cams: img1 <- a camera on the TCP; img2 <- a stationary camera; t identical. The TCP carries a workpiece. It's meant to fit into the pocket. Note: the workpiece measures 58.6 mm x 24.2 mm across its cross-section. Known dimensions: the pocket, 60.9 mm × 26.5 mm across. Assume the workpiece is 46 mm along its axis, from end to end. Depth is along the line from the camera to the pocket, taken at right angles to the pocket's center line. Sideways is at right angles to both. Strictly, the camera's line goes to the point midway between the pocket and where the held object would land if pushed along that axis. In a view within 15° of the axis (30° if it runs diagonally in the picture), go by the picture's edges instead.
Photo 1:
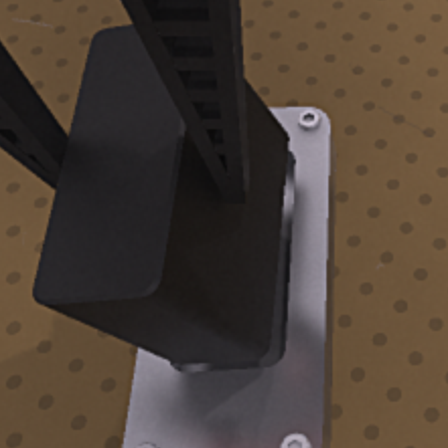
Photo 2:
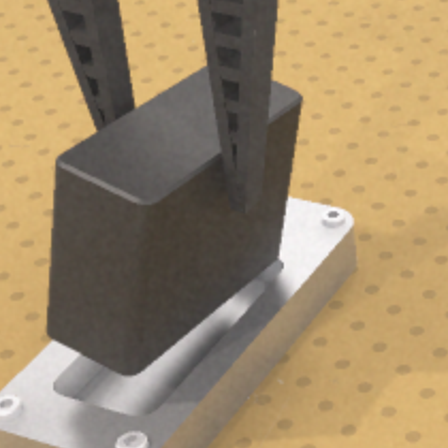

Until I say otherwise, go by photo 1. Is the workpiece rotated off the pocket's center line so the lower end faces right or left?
right
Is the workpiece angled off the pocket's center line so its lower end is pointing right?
yes
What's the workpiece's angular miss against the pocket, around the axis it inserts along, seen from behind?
4 degrees clockwise
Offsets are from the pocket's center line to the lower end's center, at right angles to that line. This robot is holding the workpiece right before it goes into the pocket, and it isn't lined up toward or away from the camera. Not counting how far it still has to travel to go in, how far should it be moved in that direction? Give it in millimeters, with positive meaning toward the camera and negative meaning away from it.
-2 mm
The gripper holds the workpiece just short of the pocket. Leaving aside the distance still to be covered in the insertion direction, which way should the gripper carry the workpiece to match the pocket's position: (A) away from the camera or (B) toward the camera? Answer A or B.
A
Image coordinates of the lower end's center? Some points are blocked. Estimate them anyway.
[233, 241]
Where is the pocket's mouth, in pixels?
[236, 250]
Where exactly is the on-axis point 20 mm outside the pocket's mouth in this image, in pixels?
[214, 209]
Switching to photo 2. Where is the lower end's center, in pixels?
[168, 293]
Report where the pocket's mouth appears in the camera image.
[174, 322]
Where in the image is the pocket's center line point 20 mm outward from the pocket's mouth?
[161, 250]
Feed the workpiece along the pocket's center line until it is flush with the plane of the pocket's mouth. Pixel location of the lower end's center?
[173, 318]
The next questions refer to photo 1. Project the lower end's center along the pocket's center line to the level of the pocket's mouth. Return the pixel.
[240, 254]
